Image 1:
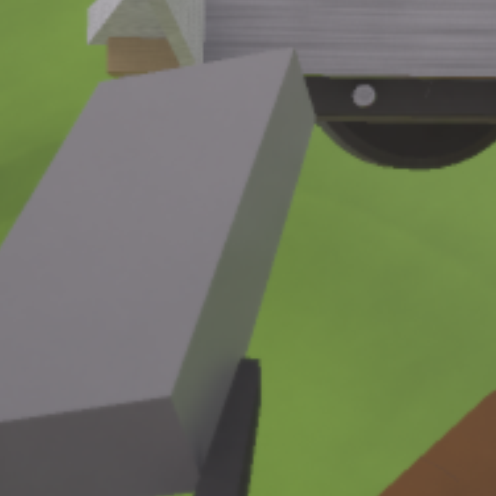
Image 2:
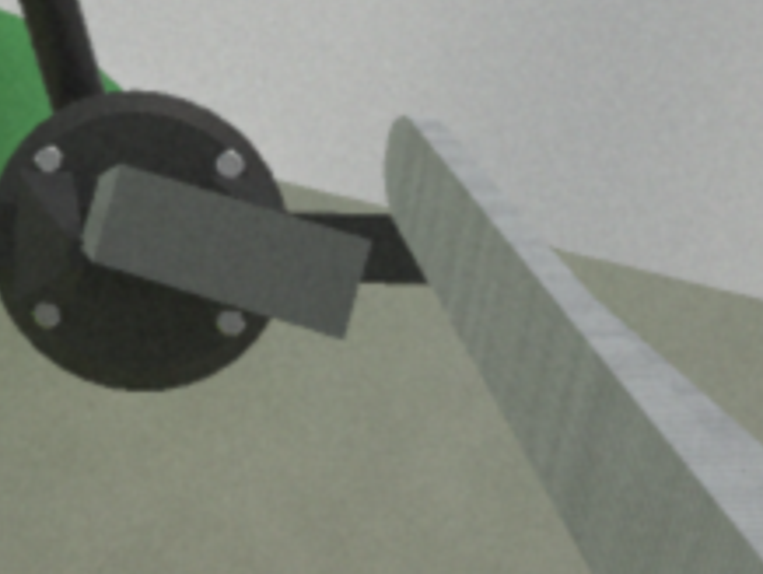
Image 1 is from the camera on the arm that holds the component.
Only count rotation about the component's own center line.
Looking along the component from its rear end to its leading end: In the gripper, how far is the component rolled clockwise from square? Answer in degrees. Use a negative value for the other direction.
-16
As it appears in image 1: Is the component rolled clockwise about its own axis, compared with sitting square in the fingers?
No
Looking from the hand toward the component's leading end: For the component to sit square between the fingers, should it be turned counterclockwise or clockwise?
Clockwise
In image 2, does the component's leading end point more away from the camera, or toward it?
Toward
